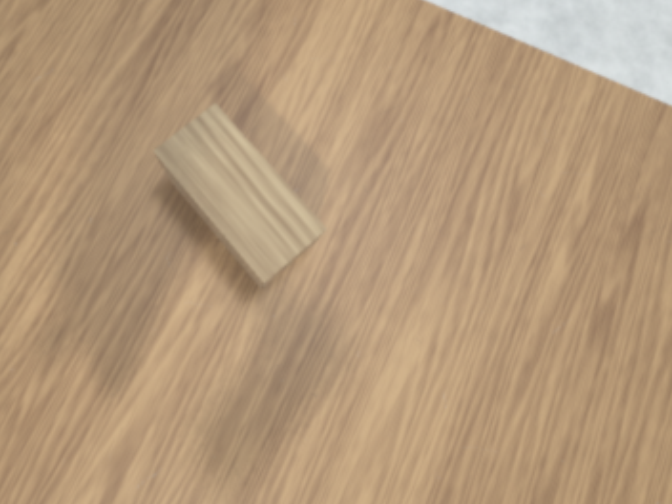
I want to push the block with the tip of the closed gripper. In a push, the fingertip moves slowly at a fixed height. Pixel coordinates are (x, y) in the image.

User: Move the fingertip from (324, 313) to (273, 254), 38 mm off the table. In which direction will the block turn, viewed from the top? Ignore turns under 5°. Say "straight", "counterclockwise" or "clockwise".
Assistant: straight
